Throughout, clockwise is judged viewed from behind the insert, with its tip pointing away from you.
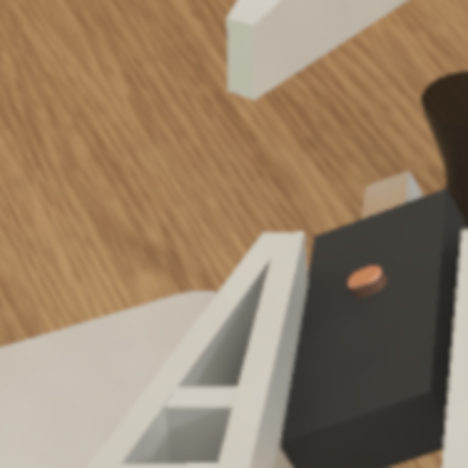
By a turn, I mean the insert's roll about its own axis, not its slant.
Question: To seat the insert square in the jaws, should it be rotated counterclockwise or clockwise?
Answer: Clockwise
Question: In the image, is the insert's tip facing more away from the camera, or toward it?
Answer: Away
